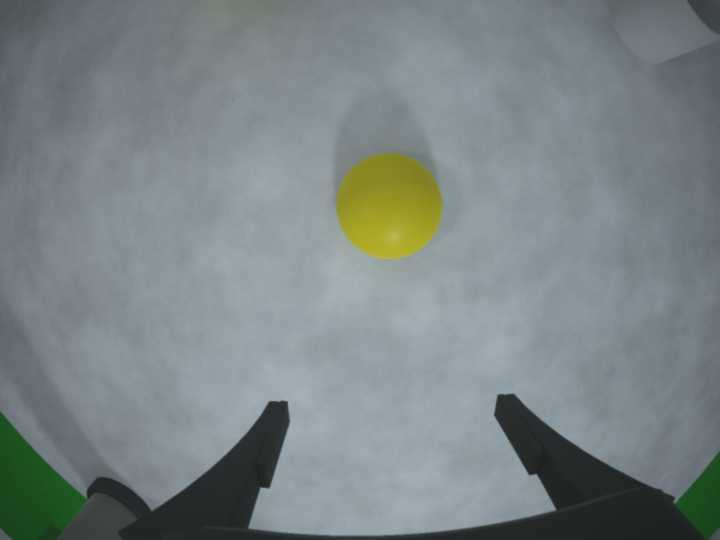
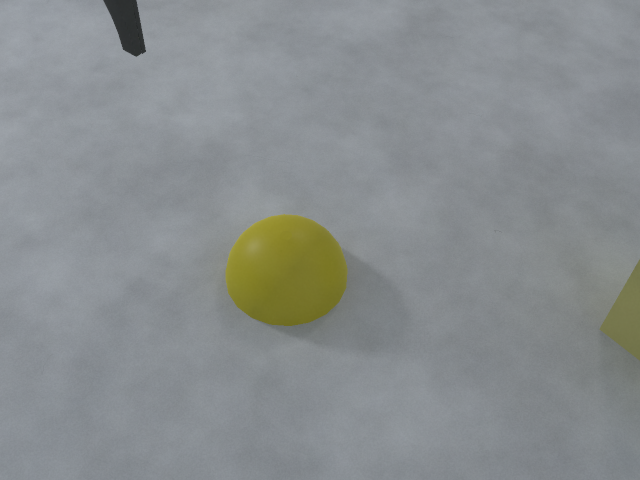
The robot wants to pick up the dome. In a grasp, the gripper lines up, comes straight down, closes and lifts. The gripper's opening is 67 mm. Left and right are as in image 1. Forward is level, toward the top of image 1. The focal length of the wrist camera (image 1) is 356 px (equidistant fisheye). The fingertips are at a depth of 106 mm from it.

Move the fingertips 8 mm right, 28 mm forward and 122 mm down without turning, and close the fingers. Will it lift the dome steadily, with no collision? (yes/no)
no

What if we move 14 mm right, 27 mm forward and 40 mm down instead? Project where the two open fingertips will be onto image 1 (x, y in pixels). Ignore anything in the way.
(339, 297) and (501, 294)

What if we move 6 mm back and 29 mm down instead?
(303, 384) and (469, 380)

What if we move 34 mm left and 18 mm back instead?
(202, 442) and (390, 452)

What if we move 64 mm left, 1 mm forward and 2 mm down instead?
(126, 388) and (297, 404)

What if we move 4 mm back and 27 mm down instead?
(302, 383) and (471, 379)

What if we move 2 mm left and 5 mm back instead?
(283, 423) and (486, 417)

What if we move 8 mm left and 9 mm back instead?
(269, 432) and (469, 429)
